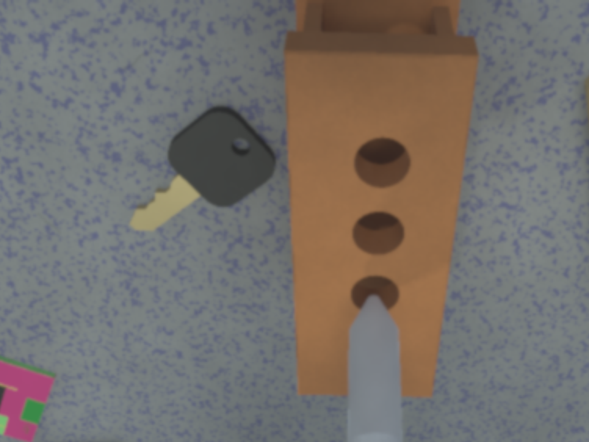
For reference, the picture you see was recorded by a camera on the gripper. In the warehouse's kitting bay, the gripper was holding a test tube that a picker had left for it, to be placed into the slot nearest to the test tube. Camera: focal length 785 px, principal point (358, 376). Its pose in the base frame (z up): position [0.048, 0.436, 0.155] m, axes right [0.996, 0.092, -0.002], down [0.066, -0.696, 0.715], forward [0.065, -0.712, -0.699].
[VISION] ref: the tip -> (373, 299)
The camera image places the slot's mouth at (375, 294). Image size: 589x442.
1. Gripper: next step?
Tilt the test tube's back end 8° toward the camera, pivoting on its tip. Move the test tube 3.3 mm away from the camera. Then slide it straight in.
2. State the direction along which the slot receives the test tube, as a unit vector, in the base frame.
[0.00, 0.00, -1.00]
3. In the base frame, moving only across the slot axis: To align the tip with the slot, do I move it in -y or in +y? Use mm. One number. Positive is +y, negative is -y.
-3.2
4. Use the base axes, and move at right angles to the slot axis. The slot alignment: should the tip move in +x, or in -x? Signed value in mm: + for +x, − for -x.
0.7
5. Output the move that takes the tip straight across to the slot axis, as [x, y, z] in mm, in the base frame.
[0.7, -3.2, 0.0]
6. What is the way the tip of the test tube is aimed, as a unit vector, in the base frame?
[-0.01, 0.13, -0.99]
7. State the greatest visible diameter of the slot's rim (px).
49 px
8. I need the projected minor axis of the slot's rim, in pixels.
38 px
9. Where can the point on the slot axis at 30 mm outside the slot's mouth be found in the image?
(377, 409)
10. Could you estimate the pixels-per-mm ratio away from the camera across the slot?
4.0
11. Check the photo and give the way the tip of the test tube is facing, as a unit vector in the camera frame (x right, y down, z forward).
[0.00, -0.80, 0.60]
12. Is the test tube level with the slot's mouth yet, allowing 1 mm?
no
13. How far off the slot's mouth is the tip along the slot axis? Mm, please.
5.3 mm
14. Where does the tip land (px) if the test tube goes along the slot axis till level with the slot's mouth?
(373, 281)
